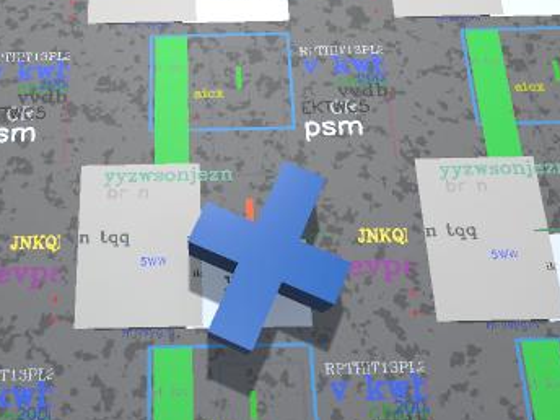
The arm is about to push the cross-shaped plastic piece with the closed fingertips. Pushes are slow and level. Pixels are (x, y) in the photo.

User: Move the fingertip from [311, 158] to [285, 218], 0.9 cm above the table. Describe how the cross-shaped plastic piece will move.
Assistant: It slides along with almost no turn.
